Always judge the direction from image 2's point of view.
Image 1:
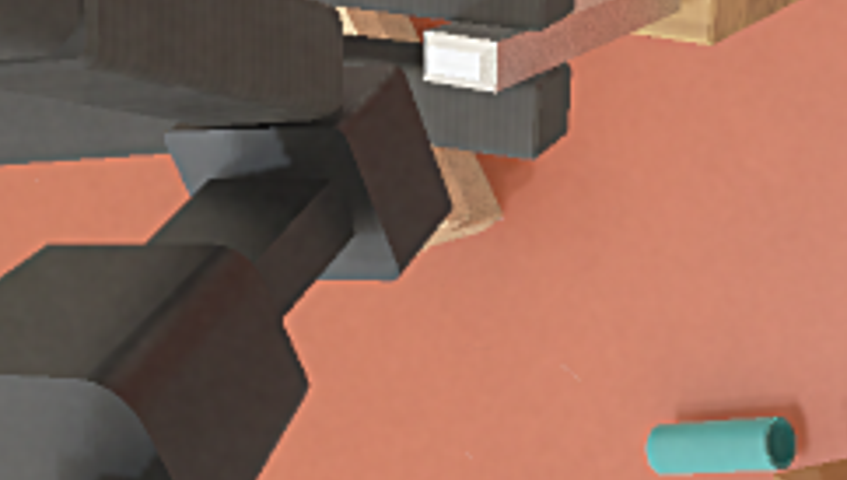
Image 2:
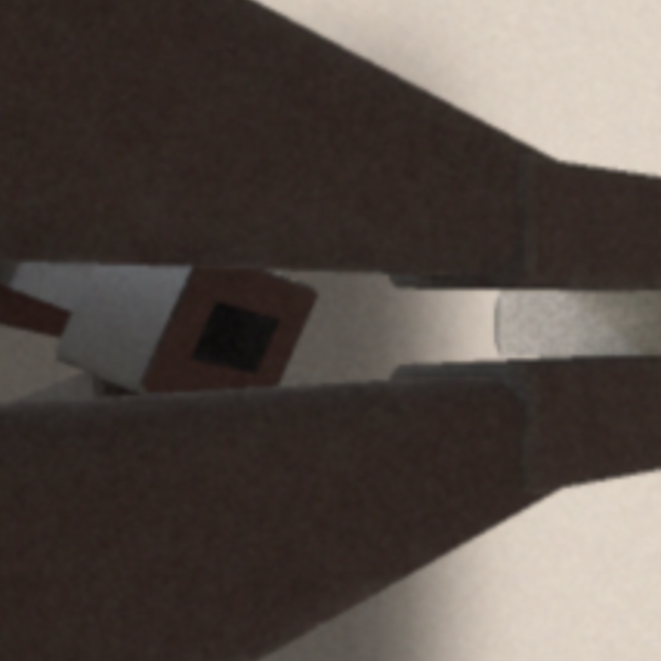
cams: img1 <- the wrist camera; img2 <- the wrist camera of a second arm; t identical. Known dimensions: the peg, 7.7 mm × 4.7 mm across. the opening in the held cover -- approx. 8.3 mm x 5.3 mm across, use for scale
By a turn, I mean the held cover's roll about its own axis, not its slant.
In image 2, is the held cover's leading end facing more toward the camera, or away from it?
toward
